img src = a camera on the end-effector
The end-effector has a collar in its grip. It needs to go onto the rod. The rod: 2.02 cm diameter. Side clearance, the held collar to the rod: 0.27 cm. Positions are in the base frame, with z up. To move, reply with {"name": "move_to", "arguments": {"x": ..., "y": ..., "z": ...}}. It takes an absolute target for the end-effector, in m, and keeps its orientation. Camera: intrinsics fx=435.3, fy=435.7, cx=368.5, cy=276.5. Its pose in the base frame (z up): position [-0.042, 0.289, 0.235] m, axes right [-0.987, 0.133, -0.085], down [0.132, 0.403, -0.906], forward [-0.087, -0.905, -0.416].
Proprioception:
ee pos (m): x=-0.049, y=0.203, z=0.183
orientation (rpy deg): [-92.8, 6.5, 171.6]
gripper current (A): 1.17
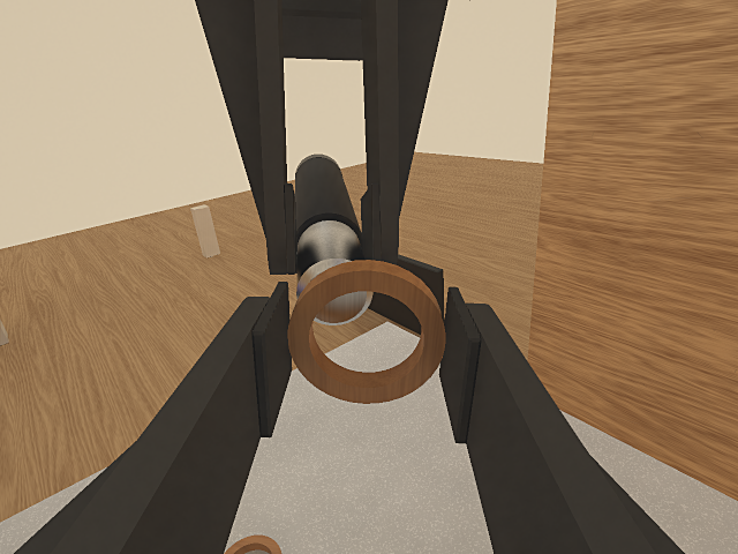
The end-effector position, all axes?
x=-0.049, y=0.203, z=0.183
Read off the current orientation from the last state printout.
[-92.8, 6.5, 171.6]
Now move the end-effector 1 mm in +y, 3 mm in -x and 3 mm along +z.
{"name": "move_to", "arguments": {"x": -0.052, "y": 0.204, "z": 0.186}}
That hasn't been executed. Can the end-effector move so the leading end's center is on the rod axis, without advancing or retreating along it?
{"name": "move_to", "arguments": {"x": -0.043, "y": 0.203, "z": 0.185}}
